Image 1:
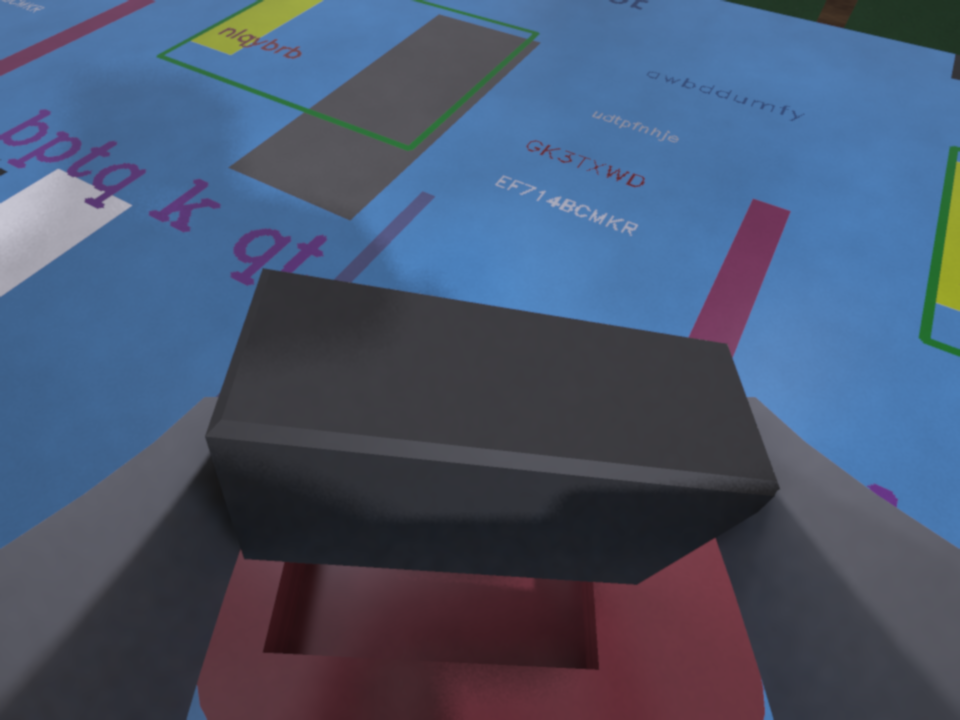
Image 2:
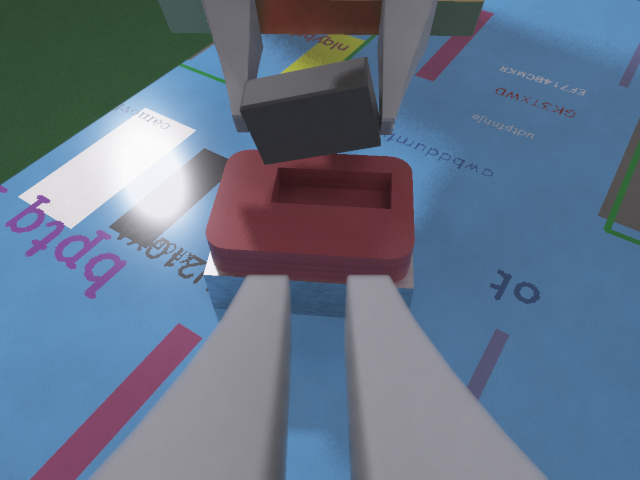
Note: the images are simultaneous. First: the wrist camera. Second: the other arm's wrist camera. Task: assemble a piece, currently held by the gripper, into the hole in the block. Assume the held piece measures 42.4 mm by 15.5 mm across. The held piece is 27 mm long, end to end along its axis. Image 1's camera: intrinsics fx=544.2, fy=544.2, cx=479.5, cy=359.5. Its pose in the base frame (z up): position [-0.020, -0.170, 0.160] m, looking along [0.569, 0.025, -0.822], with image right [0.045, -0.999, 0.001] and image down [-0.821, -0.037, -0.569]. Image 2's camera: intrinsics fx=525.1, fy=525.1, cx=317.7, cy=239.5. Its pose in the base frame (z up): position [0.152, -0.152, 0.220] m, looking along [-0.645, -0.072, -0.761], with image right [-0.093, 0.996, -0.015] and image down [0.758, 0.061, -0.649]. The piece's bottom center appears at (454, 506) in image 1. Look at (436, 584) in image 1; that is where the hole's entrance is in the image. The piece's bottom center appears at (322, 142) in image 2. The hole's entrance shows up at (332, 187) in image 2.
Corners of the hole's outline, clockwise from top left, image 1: (296, 510), (589, 523), (599, 669), (262, 652)
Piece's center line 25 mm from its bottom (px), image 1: (515, 387)
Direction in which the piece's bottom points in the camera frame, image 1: [-0.23, 0.59, 0.77]
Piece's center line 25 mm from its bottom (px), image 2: (304, 86)
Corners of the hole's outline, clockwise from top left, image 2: (277, 167), (391, 173), (391, 209), (270, 202)
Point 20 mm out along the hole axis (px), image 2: (332, 148)
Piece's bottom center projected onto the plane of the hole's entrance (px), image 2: (323, 192)
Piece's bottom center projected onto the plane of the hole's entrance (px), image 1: (460, 563)
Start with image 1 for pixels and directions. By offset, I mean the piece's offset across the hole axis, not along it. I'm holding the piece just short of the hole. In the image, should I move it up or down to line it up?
down
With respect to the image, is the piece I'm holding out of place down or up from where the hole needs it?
up
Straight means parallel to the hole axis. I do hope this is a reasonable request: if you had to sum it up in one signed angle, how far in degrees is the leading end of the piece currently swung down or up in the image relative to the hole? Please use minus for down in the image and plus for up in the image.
-3°
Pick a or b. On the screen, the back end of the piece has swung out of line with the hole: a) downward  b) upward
b
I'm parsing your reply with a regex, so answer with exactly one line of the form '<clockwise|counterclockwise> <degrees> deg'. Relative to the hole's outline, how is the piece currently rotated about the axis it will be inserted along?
counterclockwise 3 deg
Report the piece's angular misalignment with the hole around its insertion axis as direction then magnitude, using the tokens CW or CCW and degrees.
CCW 3
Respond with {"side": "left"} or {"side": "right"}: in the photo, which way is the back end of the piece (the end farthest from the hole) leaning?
{"side": "right"}
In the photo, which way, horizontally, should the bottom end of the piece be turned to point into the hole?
Right
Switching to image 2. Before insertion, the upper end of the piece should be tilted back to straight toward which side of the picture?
Right
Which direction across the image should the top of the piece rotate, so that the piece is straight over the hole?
Right
